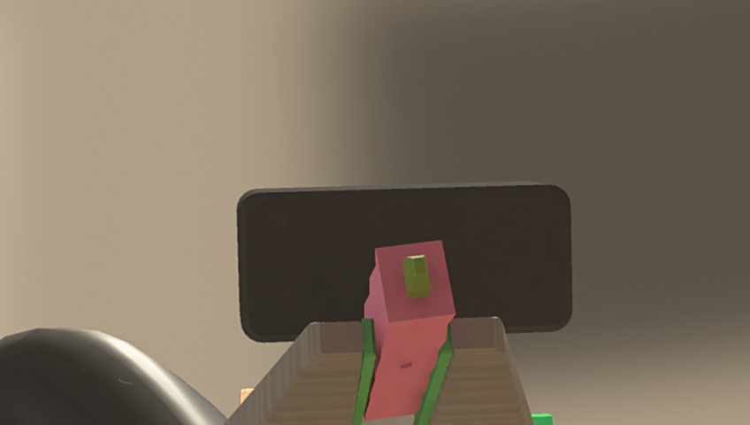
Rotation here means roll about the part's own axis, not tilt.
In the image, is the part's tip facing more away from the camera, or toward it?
Toward
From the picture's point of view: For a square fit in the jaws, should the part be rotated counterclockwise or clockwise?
Clockwise
